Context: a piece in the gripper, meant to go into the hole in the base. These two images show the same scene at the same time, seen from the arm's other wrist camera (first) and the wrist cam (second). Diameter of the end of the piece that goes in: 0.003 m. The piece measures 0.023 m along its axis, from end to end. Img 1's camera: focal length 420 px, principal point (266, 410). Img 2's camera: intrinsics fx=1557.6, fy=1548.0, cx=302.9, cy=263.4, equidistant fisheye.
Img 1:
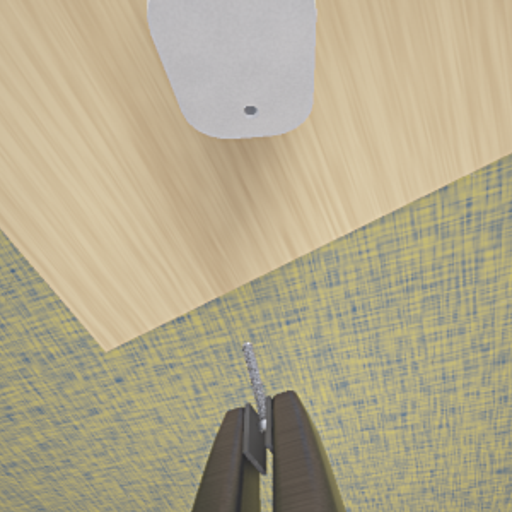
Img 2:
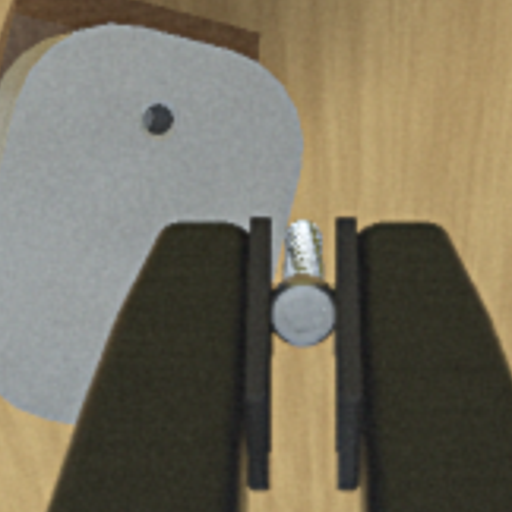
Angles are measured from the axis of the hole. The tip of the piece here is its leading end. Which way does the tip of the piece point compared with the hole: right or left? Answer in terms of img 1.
Left
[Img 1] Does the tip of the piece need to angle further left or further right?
Further right
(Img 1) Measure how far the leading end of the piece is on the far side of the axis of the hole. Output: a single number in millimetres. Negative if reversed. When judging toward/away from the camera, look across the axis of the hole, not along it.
-7.7
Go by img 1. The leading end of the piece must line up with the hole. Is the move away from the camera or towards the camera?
Away
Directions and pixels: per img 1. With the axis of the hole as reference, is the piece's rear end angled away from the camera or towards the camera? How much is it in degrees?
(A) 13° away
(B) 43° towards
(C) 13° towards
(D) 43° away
C
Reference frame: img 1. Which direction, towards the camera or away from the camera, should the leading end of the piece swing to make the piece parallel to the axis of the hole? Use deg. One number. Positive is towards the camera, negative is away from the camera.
13
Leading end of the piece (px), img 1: (247, 344)
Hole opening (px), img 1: (250, 112)
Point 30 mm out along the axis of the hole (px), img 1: (252, 219)
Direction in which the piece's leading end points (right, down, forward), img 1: [-0.23, -0.95, 0.22]
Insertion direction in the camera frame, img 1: [-0.02, -1.00, 0.01]
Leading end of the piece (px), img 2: (303, 236)
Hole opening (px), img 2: (159, 119)
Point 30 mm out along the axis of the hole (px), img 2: (213, 126)
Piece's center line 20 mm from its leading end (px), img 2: (303, 303)
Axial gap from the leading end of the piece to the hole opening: 66.0 mm
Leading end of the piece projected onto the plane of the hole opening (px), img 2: (153, 185)
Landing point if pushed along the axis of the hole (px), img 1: (242, 91)
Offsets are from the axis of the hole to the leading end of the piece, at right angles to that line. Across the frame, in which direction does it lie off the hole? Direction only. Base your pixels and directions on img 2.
left
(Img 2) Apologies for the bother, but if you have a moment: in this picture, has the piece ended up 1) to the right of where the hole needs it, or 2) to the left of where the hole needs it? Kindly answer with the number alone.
2
